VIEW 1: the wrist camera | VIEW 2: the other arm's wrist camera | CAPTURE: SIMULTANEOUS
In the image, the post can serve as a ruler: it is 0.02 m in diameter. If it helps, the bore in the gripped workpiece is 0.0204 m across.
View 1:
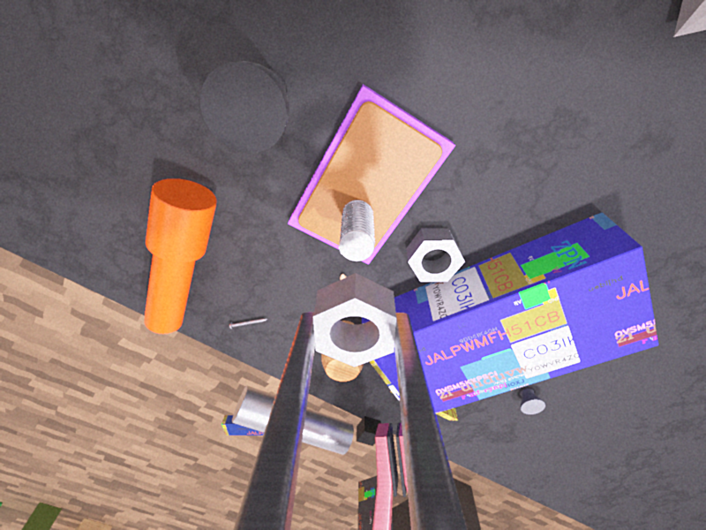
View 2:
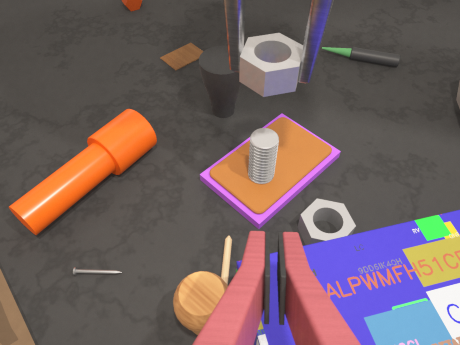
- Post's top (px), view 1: [356, 246]
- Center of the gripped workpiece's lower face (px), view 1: [355, 307]
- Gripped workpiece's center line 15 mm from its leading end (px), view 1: [354, 331]
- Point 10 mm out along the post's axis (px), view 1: [356, 256]
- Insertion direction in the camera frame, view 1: [0.02, -0.56, 0.83]
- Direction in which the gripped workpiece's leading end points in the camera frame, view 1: [0.02, -0.56, 0.83]
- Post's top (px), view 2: [264, 137]
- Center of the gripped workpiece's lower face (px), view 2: [270, 76]
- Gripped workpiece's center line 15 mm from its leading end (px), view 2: [272, 54]
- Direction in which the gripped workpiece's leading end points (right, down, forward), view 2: [0.00, 0.62, 0.78]
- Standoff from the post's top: 50.9 mm
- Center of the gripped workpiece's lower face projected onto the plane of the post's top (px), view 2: [264, 137]
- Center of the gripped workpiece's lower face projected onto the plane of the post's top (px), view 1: [356, 246]
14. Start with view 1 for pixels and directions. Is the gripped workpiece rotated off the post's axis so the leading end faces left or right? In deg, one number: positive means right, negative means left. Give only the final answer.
0
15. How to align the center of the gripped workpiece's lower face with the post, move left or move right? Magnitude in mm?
0.0 mm
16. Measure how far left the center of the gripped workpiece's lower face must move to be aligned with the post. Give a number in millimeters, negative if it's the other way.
0.0
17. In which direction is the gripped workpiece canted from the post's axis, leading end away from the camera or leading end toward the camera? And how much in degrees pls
0°
